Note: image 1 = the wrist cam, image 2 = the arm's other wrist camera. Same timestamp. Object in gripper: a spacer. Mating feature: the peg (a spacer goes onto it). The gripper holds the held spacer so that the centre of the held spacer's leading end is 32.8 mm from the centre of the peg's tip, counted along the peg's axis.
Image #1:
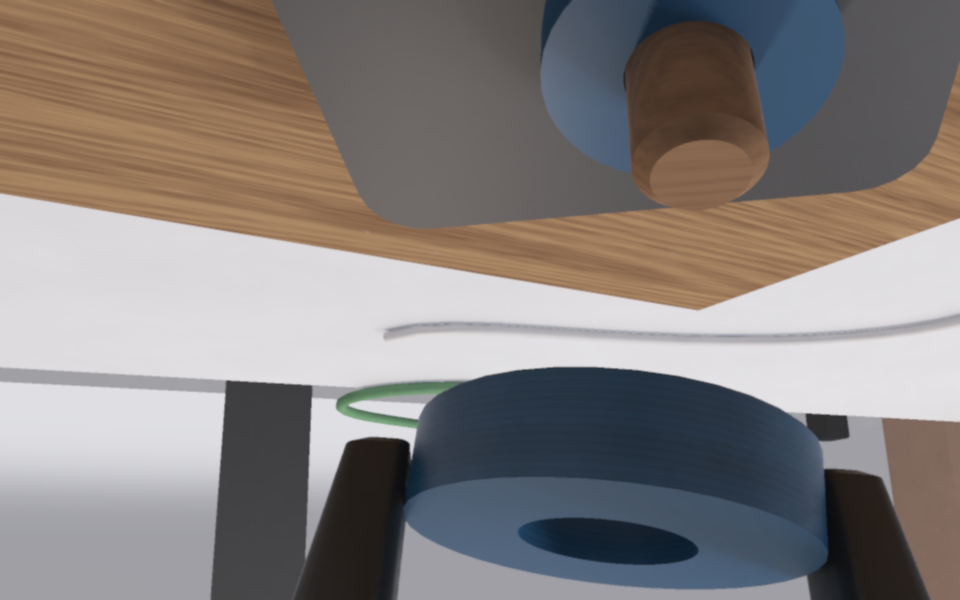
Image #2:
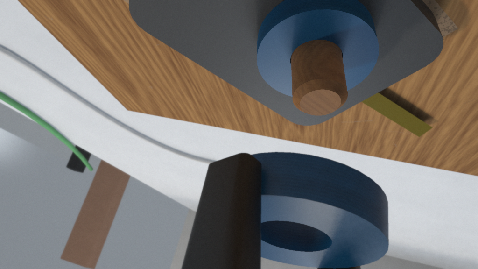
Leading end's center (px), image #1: (612, 447)
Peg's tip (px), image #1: (700, 176)
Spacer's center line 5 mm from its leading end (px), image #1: (609, 500)
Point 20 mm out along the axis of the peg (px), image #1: (719, 324)
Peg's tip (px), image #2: (320, 103)
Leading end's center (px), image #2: (297, 197)
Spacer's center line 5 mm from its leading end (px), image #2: (294, 219)
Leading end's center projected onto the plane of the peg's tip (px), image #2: (292, 85)
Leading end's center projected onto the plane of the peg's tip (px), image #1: (603, 187)
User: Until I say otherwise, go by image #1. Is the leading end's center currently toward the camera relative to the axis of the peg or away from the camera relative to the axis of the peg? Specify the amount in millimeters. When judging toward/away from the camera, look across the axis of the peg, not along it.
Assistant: 0.1 mm away
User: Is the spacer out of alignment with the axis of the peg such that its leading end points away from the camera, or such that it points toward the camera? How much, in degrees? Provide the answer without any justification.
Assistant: 6° toward
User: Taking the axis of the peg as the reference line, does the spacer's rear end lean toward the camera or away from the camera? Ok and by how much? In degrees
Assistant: 6° away
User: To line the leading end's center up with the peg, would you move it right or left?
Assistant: Right
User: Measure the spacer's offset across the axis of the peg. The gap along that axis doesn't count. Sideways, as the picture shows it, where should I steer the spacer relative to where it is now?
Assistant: Further right
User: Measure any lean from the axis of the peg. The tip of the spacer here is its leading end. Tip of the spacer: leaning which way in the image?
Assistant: Right
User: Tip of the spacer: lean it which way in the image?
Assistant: Left
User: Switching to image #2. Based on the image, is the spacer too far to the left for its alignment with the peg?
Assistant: Yes
